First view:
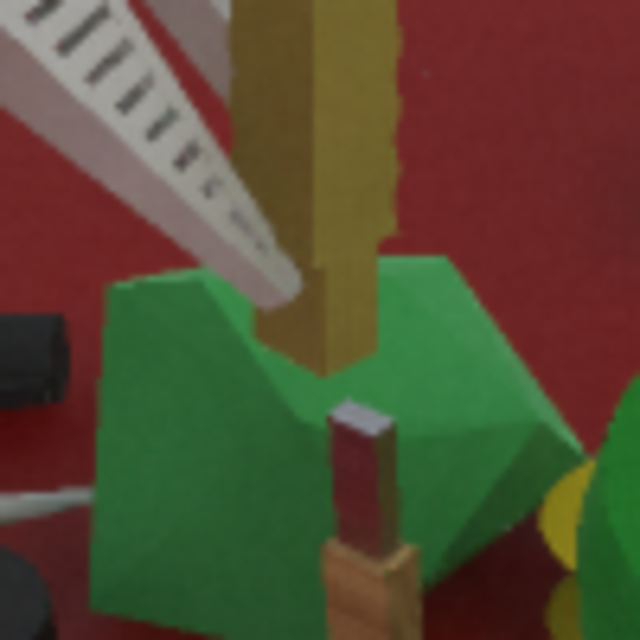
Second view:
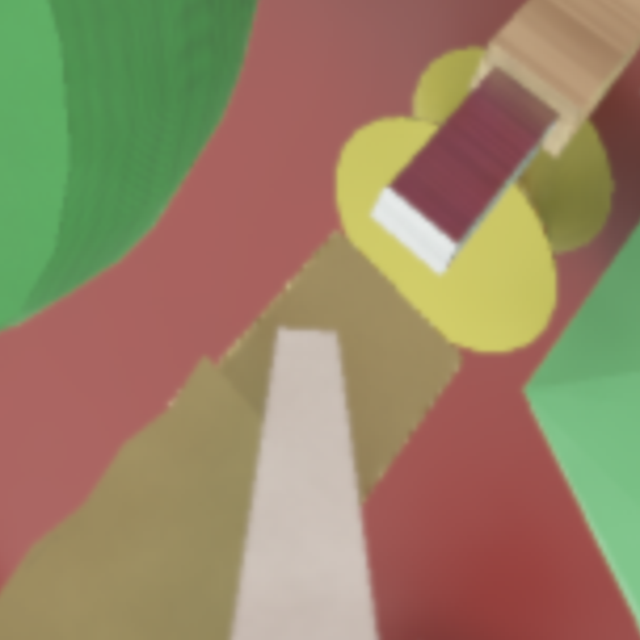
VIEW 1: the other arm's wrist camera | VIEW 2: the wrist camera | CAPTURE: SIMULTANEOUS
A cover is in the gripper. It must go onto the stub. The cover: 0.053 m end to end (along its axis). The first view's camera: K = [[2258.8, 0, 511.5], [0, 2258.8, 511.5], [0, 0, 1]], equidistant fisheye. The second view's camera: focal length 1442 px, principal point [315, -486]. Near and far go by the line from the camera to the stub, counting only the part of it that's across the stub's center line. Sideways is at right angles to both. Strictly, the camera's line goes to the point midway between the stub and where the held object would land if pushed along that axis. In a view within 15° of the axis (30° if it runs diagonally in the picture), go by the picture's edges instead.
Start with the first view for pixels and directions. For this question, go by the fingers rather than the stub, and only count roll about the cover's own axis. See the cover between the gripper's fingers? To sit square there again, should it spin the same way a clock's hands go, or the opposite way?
It should spin the opposite way to a clock's hands, by 24°.

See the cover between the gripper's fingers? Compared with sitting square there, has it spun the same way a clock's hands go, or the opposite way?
It has spun the same way as a clock's hands, by 24°.

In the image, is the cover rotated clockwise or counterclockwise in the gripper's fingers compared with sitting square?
clockwise

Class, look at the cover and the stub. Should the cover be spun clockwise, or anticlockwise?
anticlockwise

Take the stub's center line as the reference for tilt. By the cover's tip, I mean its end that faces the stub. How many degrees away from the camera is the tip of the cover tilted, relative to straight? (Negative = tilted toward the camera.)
-3°

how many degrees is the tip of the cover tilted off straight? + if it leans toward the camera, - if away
+3°

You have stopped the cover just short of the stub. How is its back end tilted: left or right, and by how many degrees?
Right, 3°

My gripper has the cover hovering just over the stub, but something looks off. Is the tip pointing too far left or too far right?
Too far left.

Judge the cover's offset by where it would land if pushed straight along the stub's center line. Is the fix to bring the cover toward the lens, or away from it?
Away from the lens, 1 mm.

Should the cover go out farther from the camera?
Yes

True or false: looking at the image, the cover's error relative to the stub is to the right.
False

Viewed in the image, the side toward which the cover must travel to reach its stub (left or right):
Right
